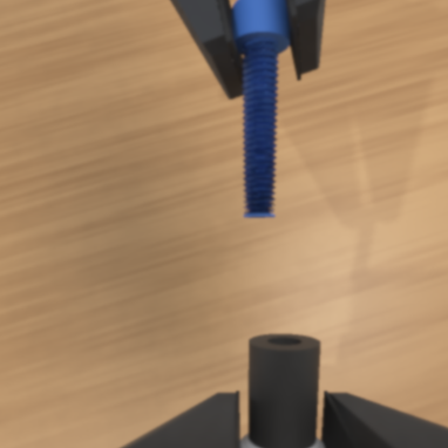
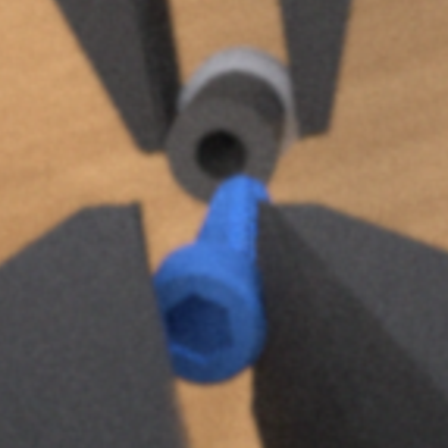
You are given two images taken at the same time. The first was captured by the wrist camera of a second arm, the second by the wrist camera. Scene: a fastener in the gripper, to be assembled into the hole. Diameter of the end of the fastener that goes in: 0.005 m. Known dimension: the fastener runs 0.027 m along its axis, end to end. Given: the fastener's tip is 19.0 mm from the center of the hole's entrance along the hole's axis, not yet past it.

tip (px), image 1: (259, 217)
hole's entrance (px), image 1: (284, 341)
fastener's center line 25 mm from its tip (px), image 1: (260, 21)
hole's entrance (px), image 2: (220, 154)
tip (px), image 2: (243, 204)
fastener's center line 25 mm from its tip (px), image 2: (202, 316)
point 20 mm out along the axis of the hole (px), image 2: (192, 218)
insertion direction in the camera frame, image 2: [0.23, -0.17, 0.96]
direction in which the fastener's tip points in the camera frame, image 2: [0.23, -0.13, 0.96]
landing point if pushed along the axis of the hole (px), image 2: (262, 146)
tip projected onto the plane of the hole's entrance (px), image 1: (257, 341)
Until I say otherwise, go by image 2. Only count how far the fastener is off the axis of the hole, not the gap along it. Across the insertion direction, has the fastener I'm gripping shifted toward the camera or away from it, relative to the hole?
It has shifted toward the camera.
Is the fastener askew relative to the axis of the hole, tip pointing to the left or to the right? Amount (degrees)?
right, 1°
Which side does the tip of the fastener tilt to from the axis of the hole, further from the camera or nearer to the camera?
further
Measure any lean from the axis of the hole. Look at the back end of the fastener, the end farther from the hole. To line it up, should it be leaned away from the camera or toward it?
Away
